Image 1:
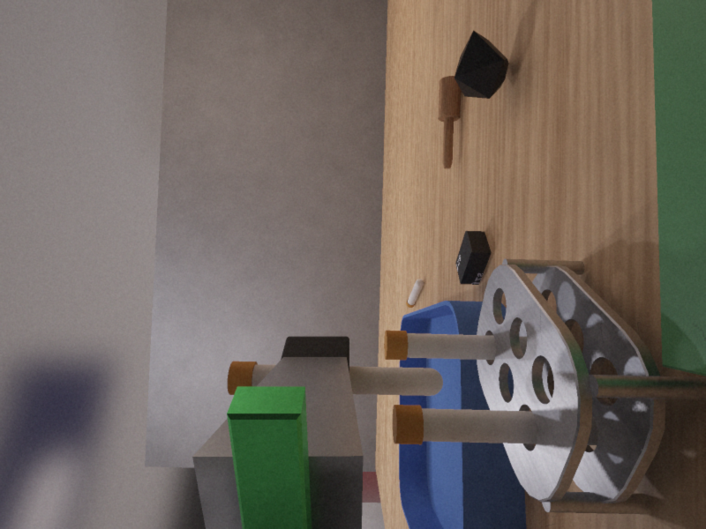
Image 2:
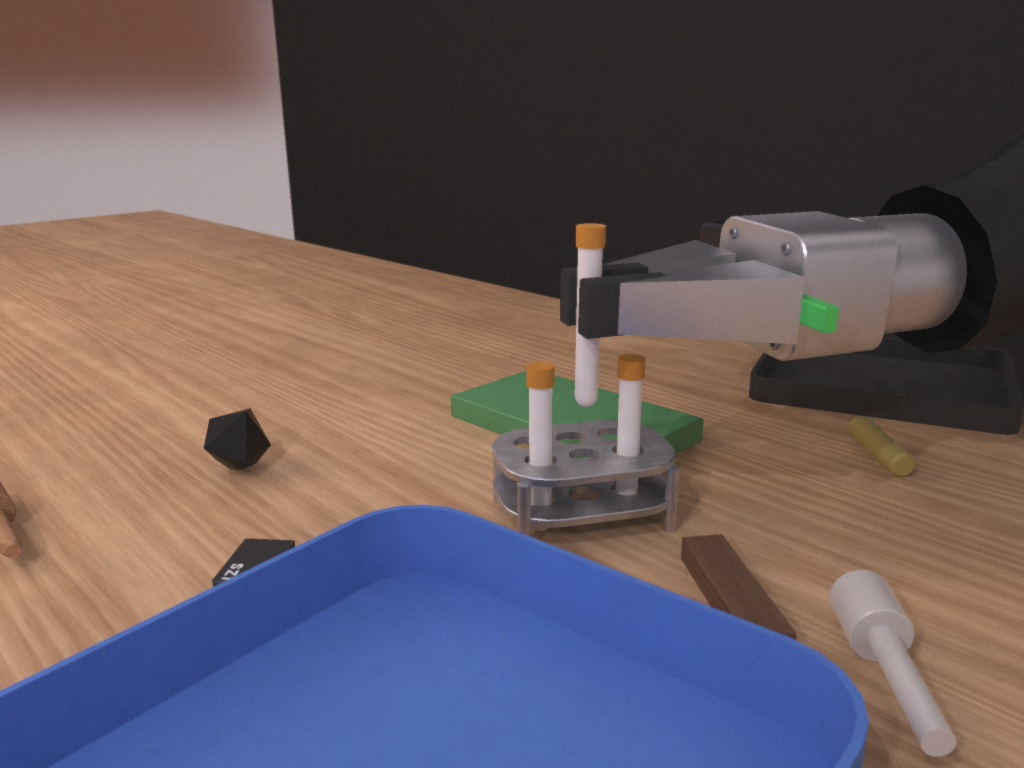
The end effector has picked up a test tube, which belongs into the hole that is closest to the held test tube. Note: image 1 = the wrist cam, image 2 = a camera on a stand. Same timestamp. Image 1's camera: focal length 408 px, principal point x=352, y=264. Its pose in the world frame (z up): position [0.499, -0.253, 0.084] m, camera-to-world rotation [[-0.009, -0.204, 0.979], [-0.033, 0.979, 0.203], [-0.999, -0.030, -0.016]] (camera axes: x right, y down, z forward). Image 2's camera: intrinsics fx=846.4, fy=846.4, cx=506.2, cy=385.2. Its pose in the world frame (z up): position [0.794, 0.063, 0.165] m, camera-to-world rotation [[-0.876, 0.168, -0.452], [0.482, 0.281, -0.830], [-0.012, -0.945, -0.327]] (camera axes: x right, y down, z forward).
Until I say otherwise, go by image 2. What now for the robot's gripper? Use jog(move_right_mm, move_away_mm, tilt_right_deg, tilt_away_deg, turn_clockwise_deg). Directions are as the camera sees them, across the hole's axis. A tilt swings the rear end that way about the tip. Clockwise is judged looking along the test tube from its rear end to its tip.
jog(0.0, 0.7, 0, 0, 0)
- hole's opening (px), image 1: x=505, y=382
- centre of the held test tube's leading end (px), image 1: x=442, y=382
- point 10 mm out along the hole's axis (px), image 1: x=475, y=381
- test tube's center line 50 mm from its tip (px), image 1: x=289, y=378
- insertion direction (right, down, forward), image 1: [1.00, 0.03, 0.02]
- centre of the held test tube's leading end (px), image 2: x=585, y=406
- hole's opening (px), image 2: x=584, y=454
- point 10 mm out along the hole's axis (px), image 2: x=585, y=431
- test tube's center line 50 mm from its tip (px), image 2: x=589, y=276
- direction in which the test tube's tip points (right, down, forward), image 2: [0.00, 0.95, 0.32]
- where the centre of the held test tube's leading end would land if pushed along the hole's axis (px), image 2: x=584, y=455
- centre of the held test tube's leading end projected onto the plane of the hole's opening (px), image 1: x=505, y=383
